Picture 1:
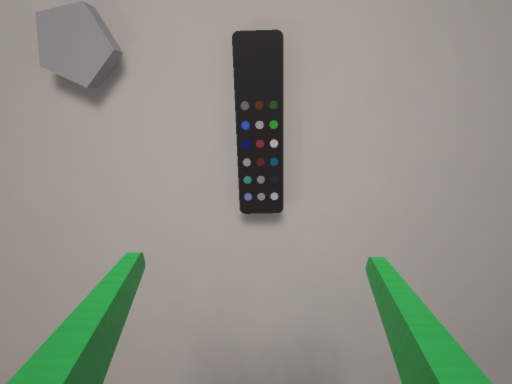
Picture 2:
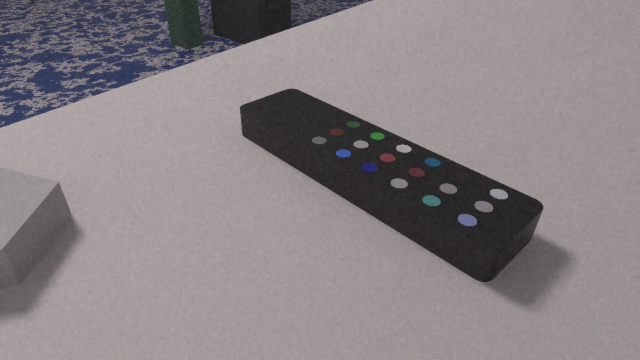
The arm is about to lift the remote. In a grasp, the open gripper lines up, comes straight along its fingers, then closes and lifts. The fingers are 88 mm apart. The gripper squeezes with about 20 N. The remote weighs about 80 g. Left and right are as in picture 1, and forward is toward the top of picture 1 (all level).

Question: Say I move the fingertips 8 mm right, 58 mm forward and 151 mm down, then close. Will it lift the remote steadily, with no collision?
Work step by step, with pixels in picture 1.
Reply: Open fingertips: [213, 103] and [320, 105]
Their height above the table: 21 mm
Way in: clear.
Between the pads: nothing. They close 4 mm short of it.
Answer: No.

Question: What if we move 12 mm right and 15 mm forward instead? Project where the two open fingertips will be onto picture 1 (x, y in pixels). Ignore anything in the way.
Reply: [170, 221] and [402, 226]

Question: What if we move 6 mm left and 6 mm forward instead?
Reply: [127, 244] and [353, 248]
